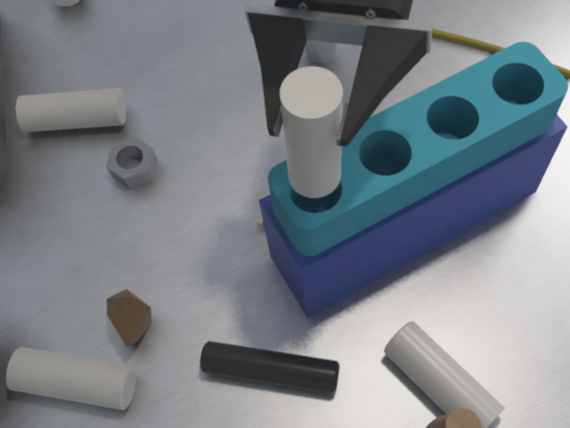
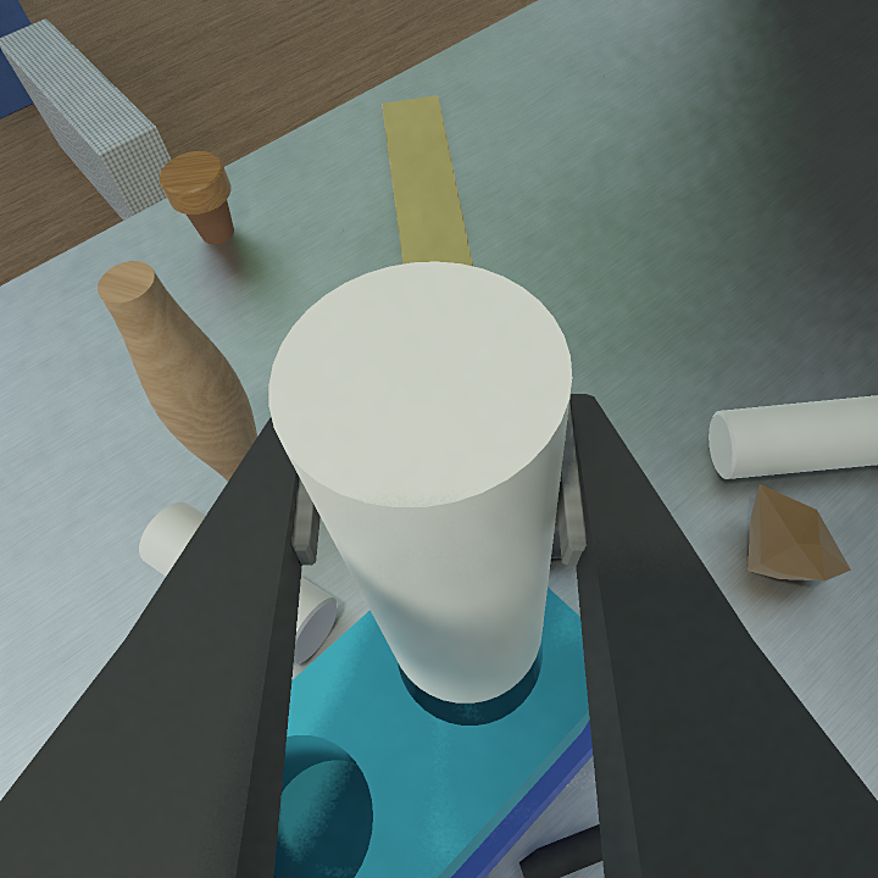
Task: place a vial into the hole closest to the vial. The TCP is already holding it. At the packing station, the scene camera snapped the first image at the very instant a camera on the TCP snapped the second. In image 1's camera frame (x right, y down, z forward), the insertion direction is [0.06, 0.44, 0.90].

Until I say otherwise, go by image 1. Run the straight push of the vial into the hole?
Yes. It's lined up and straight, so guide it straight in.
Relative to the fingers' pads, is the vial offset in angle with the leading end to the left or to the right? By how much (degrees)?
5° left
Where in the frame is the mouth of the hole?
[315, 188]
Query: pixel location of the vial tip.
[314, 175]
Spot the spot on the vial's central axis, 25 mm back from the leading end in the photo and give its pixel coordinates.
[313, 151]
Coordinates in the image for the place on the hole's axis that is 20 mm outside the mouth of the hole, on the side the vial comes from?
[314, 171]
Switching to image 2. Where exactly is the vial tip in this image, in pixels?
[465, 625]
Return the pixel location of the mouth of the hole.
[469, 648]
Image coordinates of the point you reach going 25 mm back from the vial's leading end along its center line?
[456, 576]
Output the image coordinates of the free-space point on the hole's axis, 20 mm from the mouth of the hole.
[464, 617]
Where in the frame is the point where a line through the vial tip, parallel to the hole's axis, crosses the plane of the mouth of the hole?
[469, 648]
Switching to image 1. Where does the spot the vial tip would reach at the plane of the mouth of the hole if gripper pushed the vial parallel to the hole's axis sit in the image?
[315, 188]
